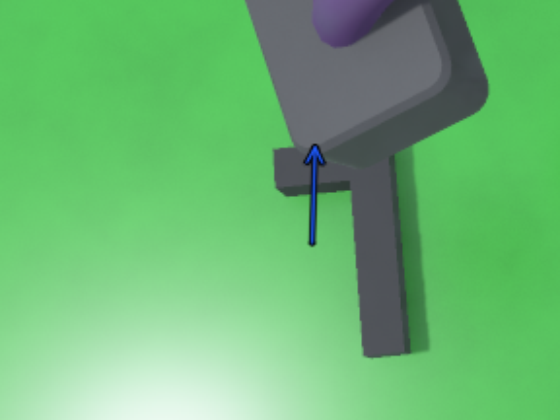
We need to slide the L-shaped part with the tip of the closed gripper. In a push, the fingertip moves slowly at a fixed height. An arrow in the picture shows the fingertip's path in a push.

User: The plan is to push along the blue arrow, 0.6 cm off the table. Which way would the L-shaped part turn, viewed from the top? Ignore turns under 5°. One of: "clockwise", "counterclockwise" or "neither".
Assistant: clockwise
